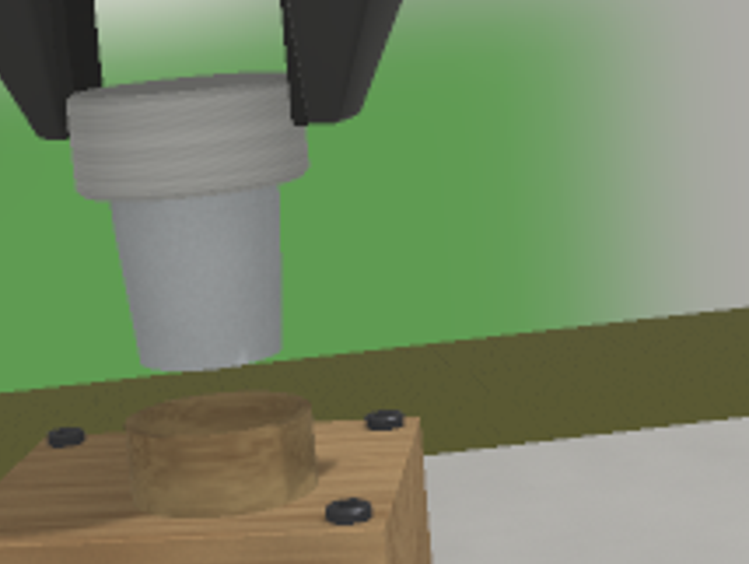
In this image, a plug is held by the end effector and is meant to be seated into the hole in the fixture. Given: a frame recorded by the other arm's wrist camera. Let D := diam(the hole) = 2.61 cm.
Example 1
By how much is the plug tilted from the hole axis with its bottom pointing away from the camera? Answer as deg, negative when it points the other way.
1
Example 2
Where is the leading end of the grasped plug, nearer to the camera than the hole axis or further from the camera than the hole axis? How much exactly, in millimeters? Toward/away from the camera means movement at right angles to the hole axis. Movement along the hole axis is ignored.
Hard to tell from this view: somewhere between 8.0 mm nearer and 2.0 mm further. A closer look or another angle would help.
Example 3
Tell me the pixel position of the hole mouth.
(217, 413)
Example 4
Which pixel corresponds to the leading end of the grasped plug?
(210, 354)
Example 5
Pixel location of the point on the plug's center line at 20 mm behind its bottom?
(197, 225)
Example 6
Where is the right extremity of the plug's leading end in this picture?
(281, 346)
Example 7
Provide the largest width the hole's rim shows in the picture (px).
168
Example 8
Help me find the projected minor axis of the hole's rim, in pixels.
39
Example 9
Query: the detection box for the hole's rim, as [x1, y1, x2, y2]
[134, 393, 301, 436]
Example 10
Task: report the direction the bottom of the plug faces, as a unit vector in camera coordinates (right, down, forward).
[0.09, 0.99, 0.14]
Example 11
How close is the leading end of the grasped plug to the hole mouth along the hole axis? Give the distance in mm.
9.5 mm
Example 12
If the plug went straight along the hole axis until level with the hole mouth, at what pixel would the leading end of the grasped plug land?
(216, 414)
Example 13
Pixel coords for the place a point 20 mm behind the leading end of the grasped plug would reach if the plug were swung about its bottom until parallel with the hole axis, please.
(198, 225)
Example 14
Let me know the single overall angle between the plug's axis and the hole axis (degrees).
1
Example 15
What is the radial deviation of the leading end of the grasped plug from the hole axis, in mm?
0.2
